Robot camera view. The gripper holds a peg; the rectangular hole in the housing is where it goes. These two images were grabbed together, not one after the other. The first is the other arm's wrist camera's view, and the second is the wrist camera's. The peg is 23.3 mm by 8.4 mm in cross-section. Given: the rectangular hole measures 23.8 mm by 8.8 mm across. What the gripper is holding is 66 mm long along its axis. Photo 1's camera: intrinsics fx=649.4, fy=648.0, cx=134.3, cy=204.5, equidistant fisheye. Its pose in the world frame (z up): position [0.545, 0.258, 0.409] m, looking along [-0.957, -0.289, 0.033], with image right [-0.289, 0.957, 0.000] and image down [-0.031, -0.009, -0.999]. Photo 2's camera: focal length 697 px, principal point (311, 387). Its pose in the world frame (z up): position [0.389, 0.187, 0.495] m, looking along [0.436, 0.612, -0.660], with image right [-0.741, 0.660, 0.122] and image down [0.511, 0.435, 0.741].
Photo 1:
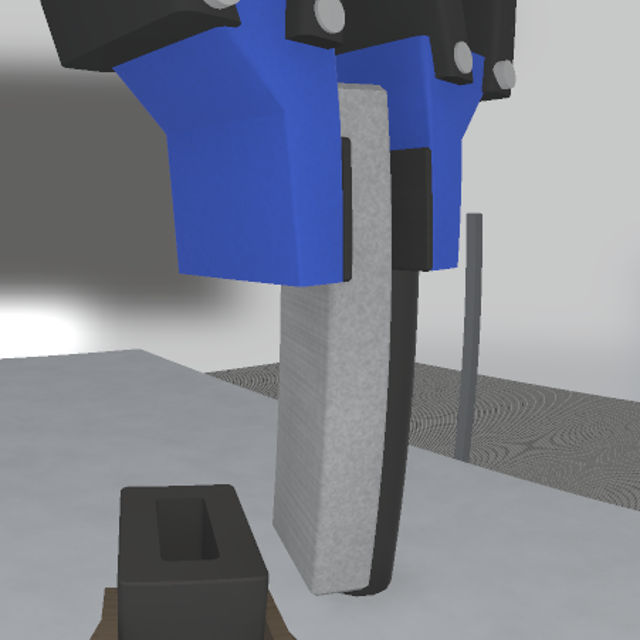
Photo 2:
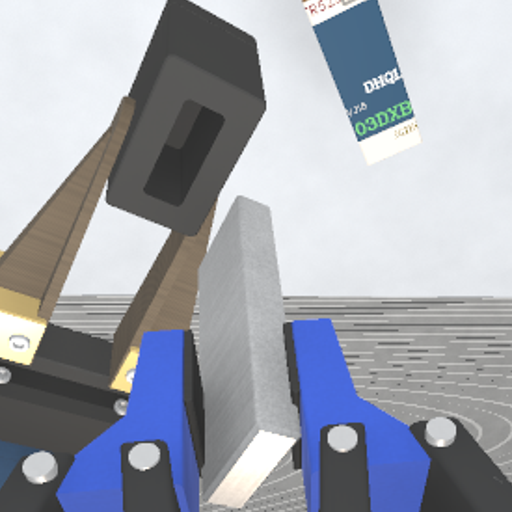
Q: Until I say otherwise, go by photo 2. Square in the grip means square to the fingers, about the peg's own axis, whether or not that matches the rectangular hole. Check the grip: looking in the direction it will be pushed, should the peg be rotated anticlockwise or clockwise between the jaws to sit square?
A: It should be rotated anticlockwise between the jaws.
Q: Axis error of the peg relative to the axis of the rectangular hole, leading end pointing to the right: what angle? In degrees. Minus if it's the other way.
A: 0
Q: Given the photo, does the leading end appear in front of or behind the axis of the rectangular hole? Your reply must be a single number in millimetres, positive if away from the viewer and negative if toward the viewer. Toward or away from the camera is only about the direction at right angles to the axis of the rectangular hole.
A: 20.6
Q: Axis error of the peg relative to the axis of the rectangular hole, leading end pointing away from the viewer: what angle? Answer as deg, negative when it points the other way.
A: 0
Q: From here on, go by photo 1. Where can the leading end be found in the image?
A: (316, 557)
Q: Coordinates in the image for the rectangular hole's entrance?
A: (184, 526)
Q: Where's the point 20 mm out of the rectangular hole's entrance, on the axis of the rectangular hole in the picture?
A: (186, 413)
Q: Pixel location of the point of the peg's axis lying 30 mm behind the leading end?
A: (328, 365)
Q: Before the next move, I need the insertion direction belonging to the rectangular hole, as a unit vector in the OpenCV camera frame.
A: [0.01, 1.00, -0.03]
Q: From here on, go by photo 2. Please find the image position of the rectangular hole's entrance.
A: (182, 156)
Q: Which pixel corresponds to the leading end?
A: (232, 238)
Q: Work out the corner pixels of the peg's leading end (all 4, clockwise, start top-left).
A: (239, 196), (266, 207), (226, 276), (201, 267)
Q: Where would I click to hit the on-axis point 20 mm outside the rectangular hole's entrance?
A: (182, 210)
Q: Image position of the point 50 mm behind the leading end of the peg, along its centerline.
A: (244, 399)
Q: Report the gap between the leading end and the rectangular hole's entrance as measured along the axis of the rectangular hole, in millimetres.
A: 0.1 mm
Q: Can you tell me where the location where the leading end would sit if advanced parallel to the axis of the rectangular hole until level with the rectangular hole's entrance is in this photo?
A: (232, 237)
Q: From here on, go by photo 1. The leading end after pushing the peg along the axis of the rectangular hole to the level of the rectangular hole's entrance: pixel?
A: (316, 558)
